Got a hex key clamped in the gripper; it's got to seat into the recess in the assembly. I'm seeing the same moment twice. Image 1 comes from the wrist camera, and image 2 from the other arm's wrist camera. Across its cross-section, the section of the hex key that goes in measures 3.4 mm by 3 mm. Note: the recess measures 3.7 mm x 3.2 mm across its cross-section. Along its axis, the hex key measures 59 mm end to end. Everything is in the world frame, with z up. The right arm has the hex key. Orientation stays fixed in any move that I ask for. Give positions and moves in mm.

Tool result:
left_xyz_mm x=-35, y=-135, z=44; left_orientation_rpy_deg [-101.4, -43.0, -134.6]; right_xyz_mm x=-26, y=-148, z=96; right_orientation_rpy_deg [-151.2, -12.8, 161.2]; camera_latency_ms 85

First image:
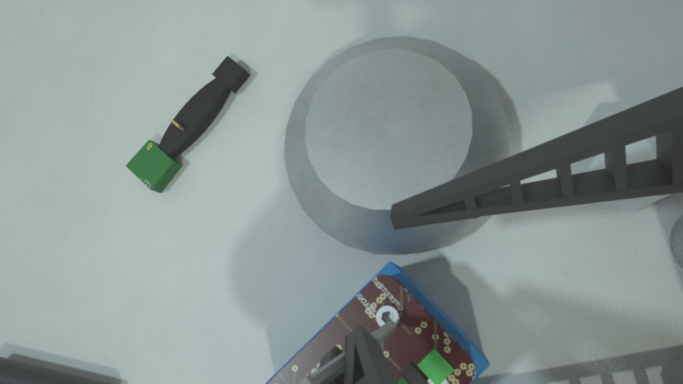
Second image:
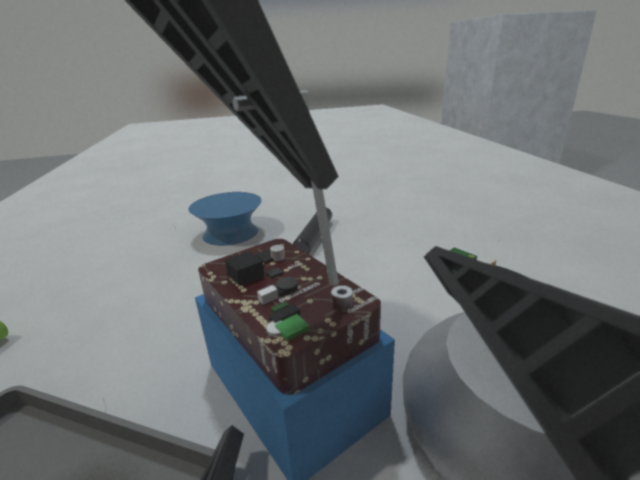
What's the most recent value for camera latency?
85 ms
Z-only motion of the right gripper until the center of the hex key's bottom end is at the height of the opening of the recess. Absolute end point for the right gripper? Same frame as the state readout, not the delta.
x=-26, y=-148, z=92
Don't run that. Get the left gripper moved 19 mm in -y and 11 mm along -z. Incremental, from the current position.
x=0, y=-19, z=-11
